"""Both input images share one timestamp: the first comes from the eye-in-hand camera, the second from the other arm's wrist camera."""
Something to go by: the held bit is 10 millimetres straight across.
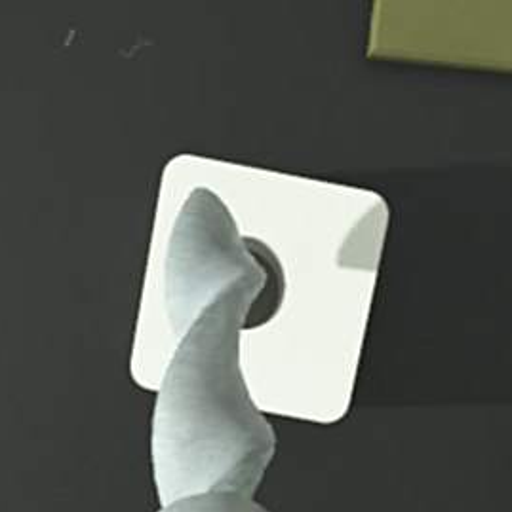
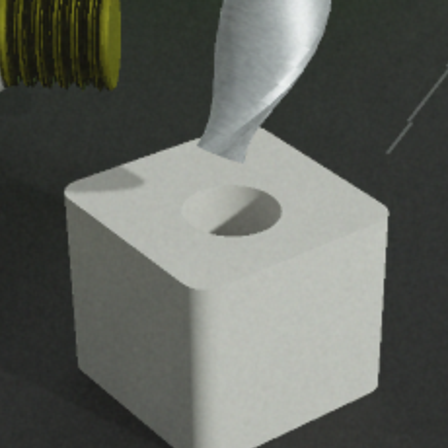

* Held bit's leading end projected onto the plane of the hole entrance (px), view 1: (215,237)
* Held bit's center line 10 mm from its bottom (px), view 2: (258,55)
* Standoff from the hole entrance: 0.010 m
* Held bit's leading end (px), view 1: (215,229)
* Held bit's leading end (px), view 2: (220,154)
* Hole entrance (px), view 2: (232,210)
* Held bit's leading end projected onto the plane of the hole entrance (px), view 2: (221,239)
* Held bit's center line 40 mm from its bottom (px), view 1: (214,487)
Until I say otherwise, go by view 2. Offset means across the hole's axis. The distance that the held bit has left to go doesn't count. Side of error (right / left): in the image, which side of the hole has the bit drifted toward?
Left
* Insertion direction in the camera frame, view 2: [-0.05, 0.76, 0.65]
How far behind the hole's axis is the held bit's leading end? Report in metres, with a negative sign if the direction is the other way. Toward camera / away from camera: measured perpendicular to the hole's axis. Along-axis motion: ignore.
-0.006
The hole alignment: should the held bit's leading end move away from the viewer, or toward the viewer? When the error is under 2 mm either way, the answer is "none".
Away
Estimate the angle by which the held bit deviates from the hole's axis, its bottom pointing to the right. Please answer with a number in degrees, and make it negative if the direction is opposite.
-22
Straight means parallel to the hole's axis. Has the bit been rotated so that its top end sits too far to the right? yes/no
yes
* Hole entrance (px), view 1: (243,283)
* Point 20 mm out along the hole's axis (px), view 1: (247,273)
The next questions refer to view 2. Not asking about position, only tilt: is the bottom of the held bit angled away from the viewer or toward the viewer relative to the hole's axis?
Toward
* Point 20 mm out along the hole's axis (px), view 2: (231,26)
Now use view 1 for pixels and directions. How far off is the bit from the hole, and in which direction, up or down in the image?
5 mm up
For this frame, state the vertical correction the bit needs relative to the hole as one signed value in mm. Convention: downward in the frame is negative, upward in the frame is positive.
-5 mm
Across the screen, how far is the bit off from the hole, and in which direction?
3 mm to the left
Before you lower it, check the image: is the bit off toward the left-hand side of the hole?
Yes
